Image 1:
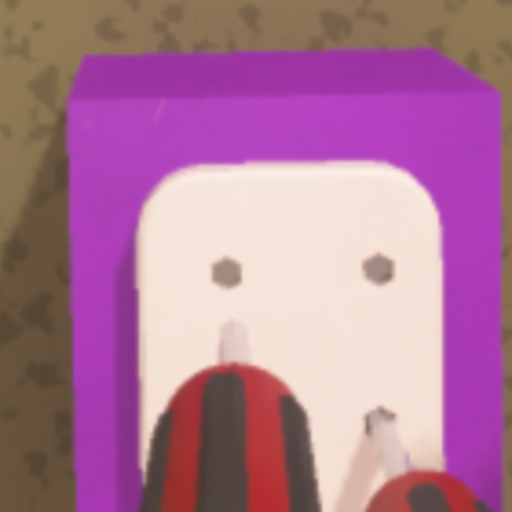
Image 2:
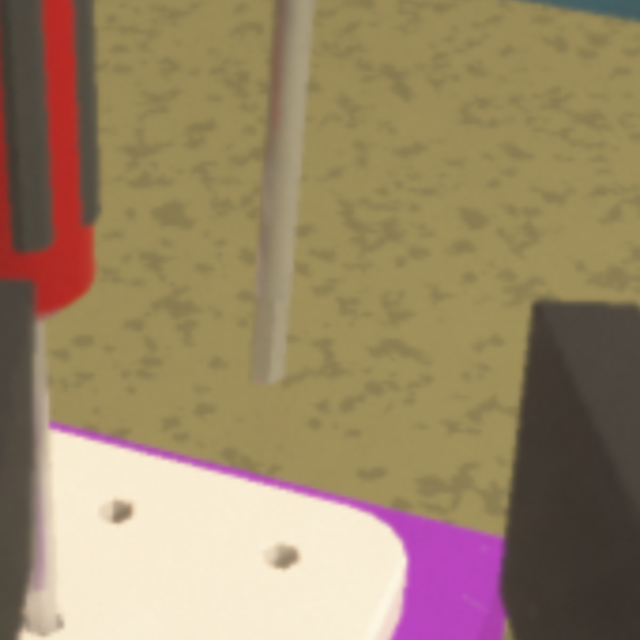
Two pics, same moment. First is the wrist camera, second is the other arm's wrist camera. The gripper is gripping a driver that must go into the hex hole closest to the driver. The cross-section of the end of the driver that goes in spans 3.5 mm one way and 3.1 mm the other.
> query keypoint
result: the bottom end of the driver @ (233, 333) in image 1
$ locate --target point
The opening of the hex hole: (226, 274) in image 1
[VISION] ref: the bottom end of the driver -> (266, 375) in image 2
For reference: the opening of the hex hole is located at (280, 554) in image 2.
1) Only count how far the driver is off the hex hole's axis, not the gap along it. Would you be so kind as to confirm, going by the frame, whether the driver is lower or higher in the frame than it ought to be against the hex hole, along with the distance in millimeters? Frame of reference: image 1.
Lower, 2 mm
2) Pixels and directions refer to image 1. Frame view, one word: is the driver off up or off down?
down
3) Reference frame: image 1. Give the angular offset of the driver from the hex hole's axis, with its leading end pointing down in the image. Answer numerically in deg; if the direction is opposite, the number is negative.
+1.4
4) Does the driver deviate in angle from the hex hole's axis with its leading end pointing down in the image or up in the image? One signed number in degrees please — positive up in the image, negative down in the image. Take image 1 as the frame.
-1.4
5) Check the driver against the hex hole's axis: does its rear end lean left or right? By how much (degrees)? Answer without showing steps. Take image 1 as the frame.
2.2° left
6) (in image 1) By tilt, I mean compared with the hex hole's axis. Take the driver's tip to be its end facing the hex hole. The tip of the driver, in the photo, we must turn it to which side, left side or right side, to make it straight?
left
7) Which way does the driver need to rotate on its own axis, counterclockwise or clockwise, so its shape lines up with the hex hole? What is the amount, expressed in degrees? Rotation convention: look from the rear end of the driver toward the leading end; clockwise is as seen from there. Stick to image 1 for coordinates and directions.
Hard to tell from this view: somewhere between 23.0° clockwise and 7.0° counterclockwise. I'd look again from closer, or from another side.
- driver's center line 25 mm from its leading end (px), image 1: (233, 382)
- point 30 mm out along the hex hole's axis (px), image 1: (236, 327)
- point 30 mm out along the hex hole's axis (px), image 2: (289, 324)
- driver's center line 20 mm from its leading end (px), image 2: (279, 202)
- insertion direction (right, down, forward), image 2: [0.03, 0.81, 0.58]
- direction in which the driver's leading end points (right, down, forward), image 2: [-0.01, 0.83, 0.56]
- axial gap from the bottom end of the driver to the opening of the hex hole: 23 mm
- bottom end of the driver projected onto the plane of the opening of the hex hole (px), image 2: (261, 549)
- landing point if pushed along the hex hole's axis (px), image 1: (226, 292)
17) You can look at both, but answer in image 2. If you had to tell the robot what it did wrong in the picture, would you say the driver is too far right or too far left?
I'd say it's too far left.
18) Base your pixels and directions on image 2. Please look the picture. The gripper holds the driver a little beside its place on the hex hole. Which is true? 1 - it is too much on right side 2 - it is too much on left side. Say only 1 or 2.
2
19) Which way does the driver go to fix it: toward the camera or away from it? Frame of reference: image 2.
Toward the camera, 1 mm.
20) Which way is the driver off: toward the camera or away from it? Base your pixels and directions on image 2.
Away from the camera, 1 mm.
